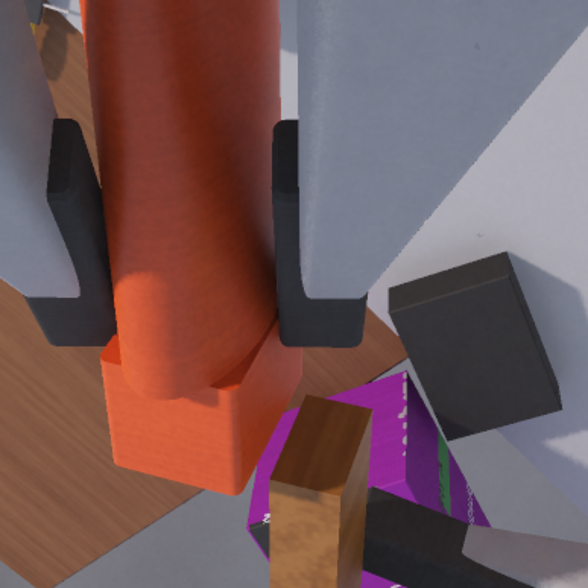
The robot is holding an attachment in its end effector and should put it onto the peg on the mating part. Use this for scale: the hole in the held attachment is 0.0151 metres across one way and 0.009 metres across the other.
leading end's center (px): (211, 417)
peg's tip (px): (322, 443)
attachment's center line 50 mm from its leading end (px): (188, 28)
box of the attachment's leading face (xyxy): [110, 346, 304, 499]
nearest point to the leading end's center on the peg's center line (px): (323, 429)
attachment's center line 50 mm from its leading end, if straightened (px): (193, 33)
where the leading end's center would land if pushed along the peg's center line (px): (212, 431)
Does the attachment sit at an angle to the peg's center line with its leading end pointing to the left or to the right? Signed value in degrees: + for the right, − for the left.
1
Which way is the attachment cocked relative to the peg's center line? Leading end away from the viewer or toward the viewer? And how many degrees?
toward, 1°
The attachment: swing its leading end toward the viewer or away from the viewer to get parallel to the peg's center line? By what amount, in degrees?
away, 1°
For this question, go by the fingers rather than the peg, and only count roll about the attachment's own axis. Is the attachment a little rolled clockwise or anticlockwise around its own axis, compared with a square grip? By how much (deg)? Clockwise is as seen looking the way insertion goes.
clockwise, 19°
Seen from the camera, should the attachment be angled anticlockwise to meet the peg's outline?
Yes
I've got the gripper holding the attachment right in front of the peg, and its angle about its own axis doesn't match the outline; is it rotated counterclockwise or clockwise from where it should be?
It's rotated 2° clockwise from where it should be.
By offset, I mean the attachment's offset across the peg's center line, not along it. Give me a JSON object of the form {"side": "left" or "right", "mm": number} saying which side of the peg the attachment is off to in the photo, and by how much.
{"side": "left", "mm": 13.0}
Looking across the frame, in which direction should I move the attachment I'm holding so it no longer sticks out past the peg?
To the right.
